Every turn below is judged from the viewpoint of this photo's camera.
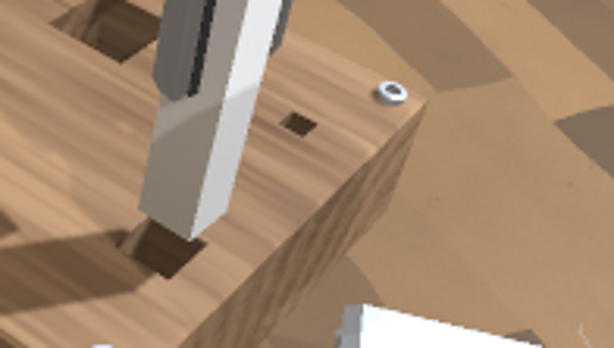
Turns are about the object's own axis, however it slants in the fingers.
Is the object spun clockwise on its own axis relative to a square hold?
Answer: No
